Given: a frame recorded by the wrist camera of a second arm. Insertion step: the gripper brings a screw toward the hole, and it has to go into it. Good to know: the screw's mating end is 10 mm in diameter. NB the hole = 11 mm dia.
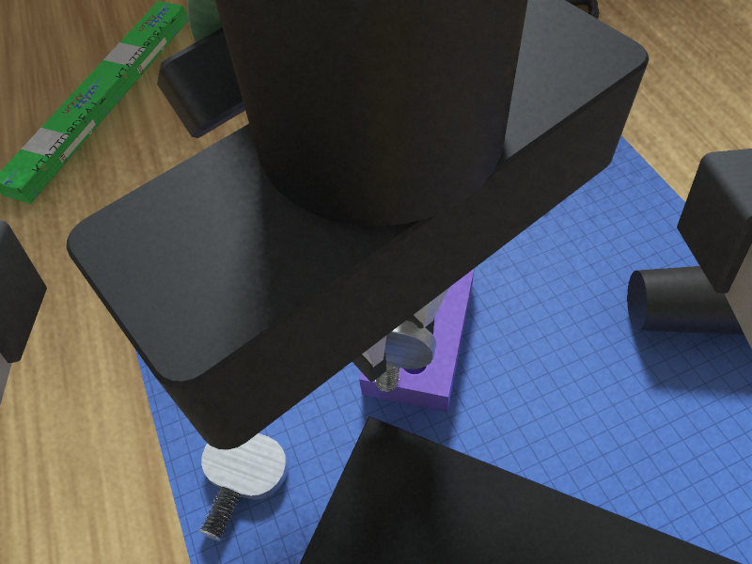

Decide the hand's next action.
Tilt the screw's top 4° left and 3° to the near side, pivoting on its leading end. Shift the screw 12.4 mm right and 9.3 mm to the far side. Then guide it straight in.
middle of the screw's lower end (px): [386, 381]
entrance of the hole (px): [414, 361]
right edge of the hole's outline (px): [427, 360]
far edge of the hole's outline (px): [413, 350]
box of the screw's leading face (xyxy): [375, 372, 398, 391]
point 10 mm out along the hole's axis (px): [414, 350]
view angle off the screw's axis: 29°
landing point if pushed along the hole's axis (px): [386, 383]
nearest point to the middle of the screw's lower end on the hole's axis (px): [414, 360]
